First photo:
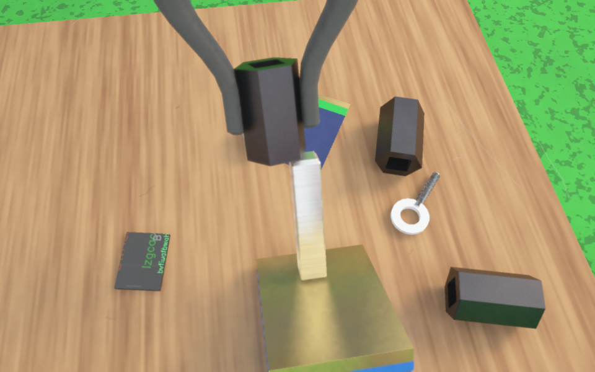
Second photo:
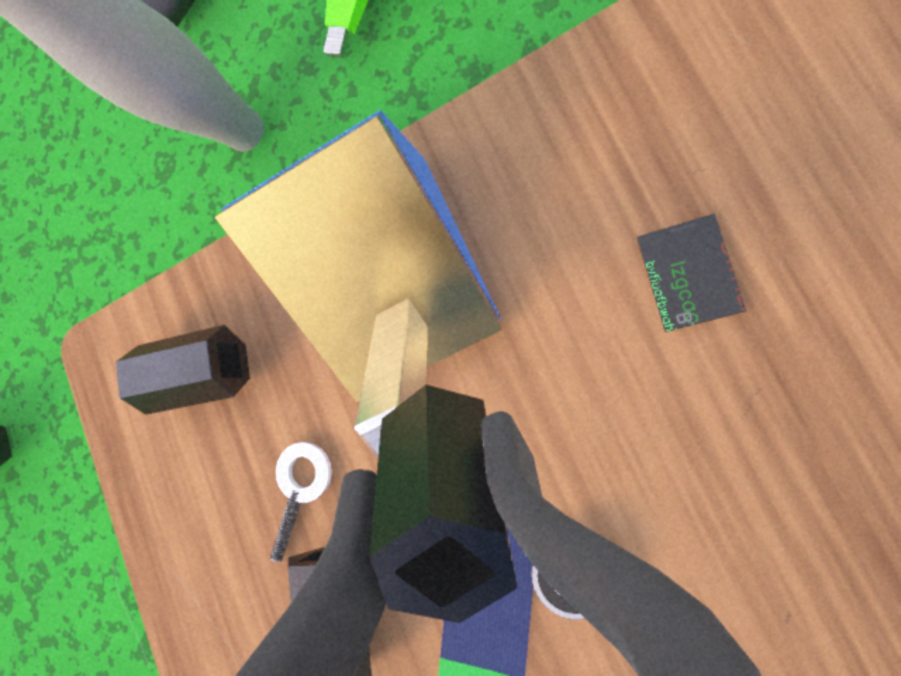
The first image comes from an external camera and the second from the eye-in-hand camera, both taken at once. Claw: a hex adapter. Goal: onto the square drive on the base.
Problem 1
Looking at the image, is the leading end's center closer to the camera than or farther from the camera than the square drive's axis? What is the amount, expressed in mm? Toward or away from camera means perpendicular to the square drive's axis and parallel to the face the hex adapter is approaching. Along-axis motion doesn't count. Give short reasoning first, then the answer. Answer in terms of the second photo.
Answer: The second photo: leading end at (438, 432), square drive at (389, 439)
The first photo: leading end at (277, 154), square drive at (304, 156)
Let g be the gap along the axis, d the offset away from the second photo's camera, and s the offset to the right in the second photo
s ≈ 11.4 mm
In the second photo it looks -2.9 mm out along the axis: 0.62 g + 0.79 d - 0.05 s = -2.9
In the first photo it looks 1.5 mm out along the axis: 0.93 g + 0.34 d + 0.17 s = 1.5
Solving: g = 0.9 mm, d = -3.6 mm
So: Closer, 3.6 mm

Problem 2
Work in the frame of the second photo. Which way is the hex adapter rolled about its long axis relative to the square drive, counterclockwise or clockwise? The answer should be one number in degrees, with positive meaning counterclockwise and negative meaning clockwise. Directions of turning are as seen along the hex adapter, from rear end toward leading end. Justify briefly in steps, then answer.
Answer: Across its leading end, its midline runs from (397, 461) to (480, 400)
Matched to the square drive, that would run from (391, 454) to (486, 408)
So it's rolled about 12° counterclockwise
So: 12

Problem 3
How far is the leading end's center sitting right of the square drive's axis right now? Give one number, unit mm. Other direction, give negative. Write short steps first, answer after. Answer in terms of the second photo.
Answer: Leading end at (438, 432), square drive at (389, 439)
Gap along the axis ≈ 1.0 mm
Pushed straight on, it lands at (438, 429)
Its miss has a component of 48.3 px right
Scale that way ≈ 4.23 px/mm
Offset = 48.3 / 4.23 = 11.4 mm
So: 11.4

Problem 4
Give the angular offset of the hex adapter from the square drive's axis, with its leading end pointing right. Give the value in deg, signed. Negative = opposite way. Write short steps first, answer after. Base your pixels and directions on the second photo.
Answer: Leading end at (438, 432)
30 mm back along its center line: (443, 528)
If it were straight, that would be at (438, 528)
The difference has a component of 4.4 px right
At about 5.25 px/mm, that's 4.4 / 5.25 = 0.8 mm
Its rear end leans asin(0.8 / 30) = 2° that way, so its leading end points left
So: -2
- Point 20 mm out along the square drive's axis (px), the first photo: (300, 112)
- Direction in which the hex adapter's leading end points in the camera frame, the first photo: [0.10, 0.90, 0.42]
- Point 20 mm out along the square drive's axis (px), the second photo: (382, 499)
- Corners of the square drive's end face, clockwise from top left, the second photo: (358, 433), (396, 414), (419, 446), (382, 463)
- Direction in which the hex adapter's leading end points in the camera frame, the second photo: [-0.03, -0.46, 0.88]
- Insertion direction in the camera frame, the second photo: [0.00, -0.46, 0.89]
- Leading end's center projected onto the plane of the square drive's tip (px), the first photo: (277, 156)
